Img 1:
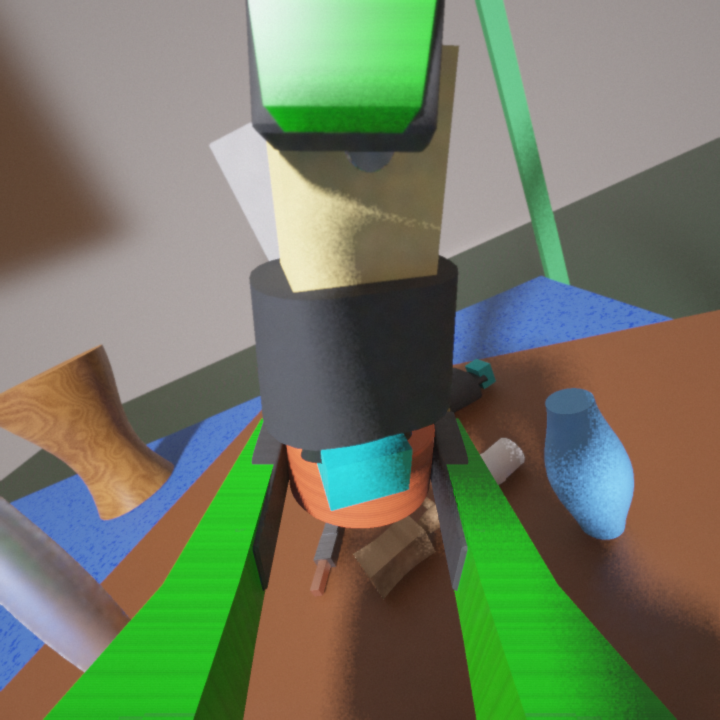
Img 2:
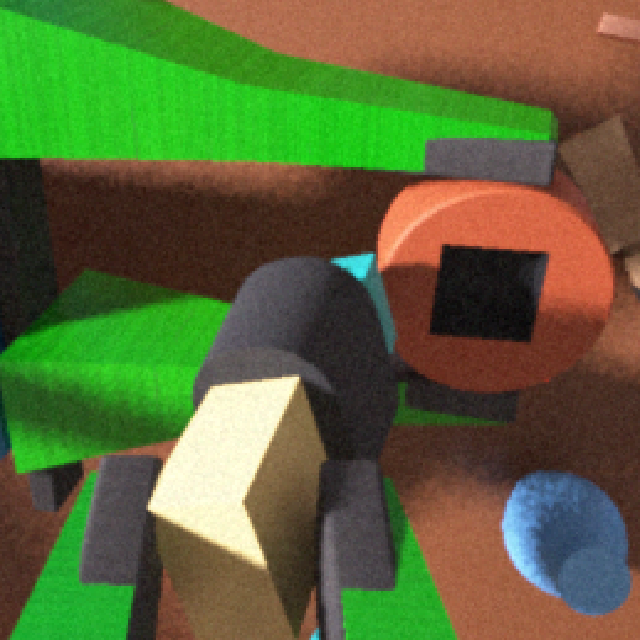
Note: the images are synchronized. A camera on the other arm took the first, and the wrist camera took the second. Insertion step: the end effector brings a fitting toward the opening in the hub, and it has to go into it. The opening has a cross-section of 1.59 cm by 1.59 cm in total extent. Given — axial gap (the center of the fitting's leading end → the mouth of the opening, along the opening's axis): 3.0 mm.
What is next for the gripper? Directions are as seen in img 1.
Swing the fitting's tail end 10° further from the camera, pivoting on its tip. Roll it 20° clockwise, as seen from its tail end. Shift the fitting 22.0 mm further from the camera. Then slide it straight in.

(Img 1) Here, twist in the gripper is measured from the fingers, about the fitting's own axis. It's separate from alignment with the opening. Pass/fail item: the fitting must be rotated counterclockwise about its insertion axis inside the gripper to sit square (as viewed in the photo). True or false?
False

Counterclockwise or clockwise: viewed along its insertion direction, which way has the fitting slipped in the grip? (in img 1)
It has slipped counterclockwise in the grip.

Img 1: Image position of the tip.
(358, 471)

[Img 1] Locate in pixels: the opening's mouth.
(357, 422)

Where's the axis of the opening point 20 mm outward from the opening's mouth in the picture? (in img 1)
(357, 344)

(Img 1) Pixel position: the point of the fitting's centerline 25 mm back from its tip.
(356, 355)

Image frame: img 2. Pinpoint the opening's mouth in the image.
(487, 294)

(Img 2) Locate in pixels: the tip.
(342, 299)

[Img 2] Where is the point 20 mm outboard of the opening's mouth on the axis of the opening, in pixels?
(501, 365)

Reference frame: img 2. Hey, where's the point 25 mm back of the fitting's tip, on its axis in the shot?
(303, 386)

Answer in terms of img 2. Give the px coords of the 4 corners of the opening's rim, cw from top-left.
(441, 243), (550, 252), (530, 343), (428, 334)

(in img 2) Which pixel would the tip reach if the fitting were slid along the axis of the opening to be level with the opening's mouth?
(343, 290)

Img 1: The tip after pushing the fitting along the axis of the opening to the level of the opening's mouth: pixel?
(358, 484)
